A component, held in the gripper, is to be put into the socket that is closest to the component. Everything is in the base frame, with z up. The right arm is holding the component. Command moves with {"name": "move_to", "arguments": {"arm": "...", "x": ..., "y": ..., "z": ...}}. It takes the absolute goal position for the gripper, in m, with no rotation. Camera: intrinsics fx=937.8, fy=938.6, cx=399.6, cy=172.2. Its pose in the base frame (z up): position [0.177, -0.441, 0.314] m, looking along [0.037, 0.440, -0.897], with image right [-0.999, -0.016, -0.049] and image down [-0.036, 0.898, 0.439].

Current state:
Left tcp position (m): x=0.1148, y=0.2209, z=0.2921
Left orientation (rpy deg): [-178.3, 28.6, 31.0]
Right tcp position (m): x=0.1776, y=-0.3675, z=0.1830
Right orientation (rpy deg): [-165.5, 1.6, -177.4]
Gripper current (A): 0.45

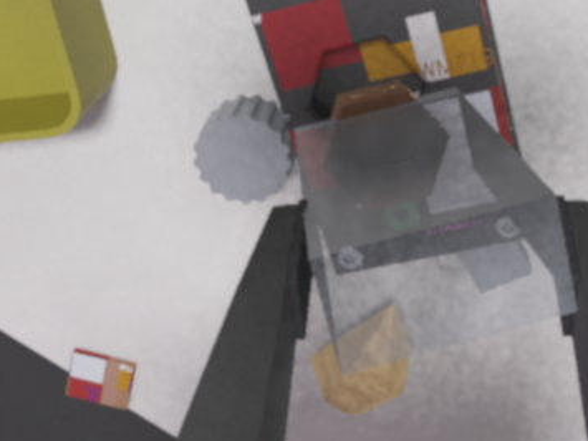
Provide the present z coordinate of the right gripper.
0.1830
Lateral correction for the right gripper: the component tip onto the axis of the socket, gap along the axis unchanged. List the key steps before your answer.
Now at x=0.1776, y=-0.3675, z=0.1830
Move by x=0.0052, y=0.0012, z=0.0000
x: 0.1776 + 0.0052 = 0.1828
y: -0.3675 + 0.0012 = -0.3663
z: 0.1830 + 0.0000 = 0.1830
So: {"name": "move_to", "arguments": {"arm": "right", "x": 0.1828, "y": -0.3663, "z": 0.1830}}
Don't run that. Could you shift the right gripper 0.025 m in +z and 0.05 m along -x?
{"name": "move_to", "arguments": {"arm": "right", "x": 0.1276, "y": -0.3675, "z": 0.2080}}
